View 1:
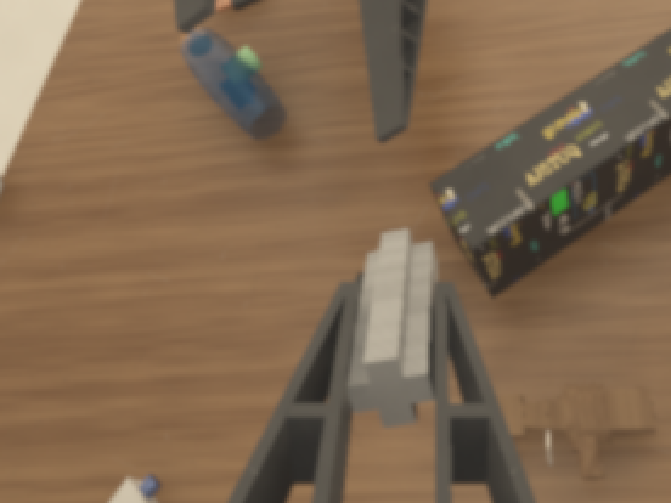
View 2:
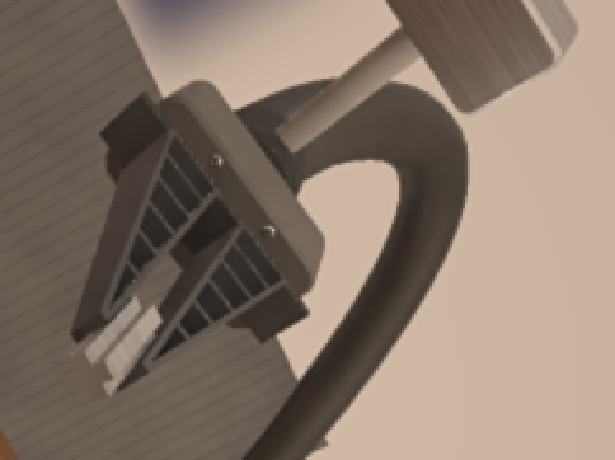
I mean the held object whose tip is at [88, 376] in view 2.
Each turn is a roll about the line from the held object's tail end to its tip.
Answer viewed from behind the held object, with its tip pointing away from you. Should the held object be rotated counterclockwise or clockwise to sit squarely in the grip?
clockwise
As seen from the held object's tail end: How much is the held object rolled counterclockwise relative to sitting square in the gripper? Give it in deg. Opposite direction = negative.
12.6
